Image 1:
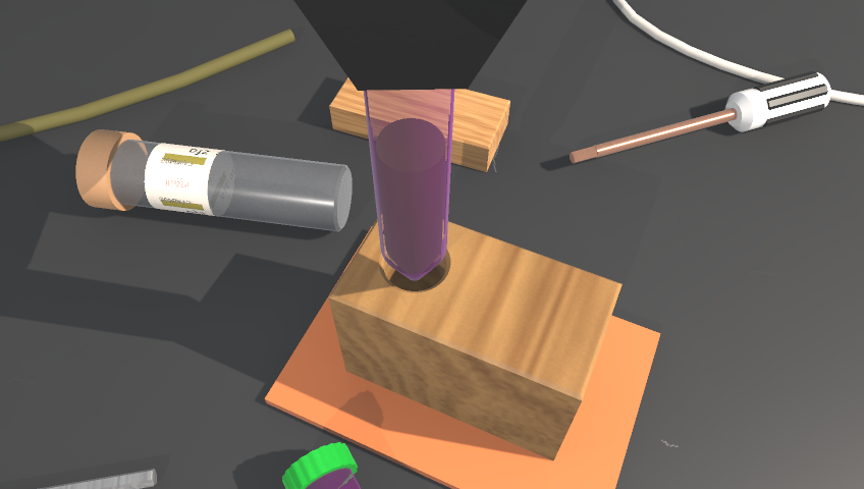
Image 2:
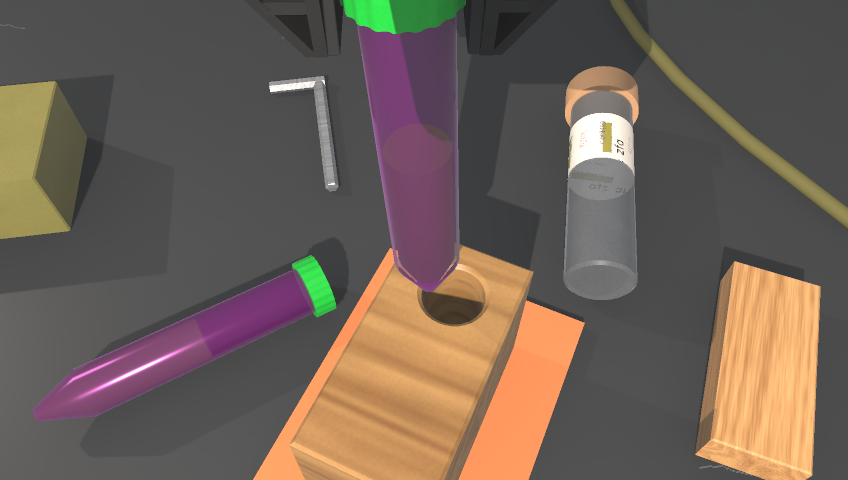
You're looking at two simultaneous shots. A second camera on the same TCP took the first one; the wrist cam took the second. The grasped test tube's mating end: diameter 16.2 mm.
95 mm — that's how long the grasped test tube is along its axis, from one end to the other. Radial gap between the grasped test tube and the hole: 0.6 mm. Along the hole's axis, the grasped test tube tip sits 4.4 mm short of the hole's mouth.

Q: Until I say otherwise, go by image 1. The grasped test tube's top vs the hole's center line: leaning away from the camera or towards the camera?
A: Towards

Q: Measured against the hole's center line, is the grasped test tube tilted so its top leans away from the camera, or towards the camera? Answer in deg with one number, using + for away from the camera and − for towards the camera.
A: -3

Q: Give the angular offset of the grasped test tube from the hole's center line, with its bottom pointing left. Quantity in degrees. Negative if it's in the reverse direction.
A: 0

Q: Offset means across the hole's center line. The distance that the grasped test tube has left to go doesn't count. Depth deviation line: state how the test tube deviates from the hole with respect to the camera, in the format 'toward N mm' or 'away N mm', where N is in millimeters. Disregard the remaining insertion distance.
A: toward 7 mm
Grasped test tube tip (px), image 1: (414, 273)
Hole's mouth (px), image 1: (414, 261)
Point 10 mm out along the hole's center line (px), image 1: (414, 240)
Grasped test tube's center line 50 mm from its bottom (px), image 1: (411, 152)
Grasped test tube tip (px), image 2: (429, 285)
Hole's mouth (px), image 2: (453, 293)
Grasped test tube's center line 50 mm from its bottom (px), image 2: (418, 157)
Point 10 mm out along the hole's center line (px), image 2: (455, 273)
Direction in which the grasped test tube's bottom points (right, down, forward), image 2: [0.05, 0.57, 0.82]
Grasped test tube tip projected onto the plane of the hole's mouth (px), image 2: (428, 294)
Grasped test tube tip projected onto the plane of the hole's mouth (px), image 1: (414, 282)
